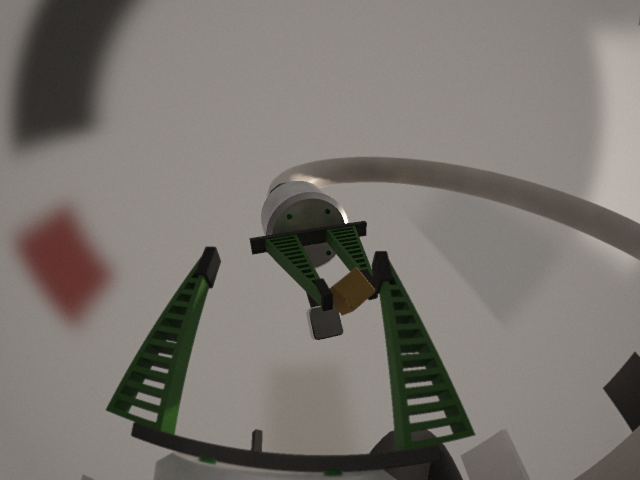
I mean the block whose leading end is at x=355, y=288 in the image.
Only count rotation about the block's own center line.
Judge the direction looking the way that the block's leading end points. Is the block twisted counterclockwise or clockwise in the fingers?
Clockwise

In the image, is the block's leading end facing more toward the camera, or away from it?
Toward

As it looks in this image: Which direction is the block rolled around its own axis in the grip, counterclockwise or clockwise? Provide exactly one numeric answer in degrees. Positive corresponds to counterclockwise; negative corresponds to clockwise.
25

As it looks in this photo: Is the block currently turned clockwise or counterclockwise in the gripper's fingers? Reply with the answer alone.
Counterclockwise
